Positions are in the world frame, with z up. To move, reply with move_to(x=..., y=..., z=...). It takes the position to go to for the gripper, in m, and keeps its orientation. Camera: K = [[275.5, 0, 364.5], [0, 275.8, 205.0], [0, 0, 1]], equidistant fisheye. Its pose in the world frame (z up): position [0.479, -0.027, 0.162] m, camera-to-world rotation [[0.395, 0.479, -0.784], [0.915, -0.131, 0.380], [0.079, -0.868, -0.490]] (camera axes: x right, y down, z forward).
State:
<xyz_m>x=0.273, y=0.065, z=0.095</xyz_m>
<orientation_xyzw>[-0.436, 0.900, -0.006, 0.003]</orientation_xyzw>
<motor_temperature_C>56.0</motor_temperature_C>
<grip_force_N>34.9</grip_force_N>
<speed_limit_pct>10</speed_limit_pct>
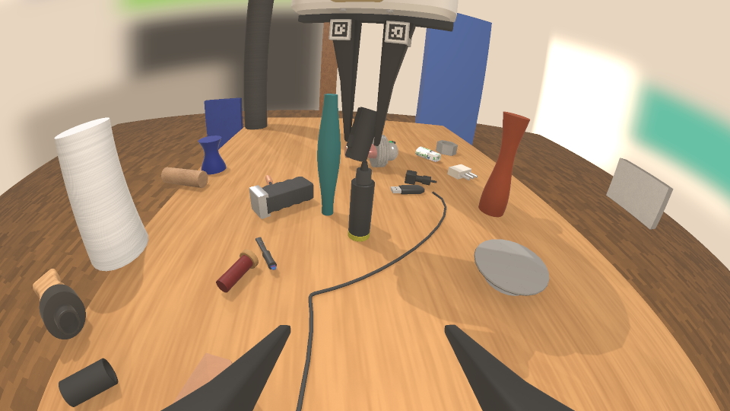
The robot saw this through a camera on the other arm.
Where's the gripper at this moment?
x=0.273, y=0.065, z=0.095
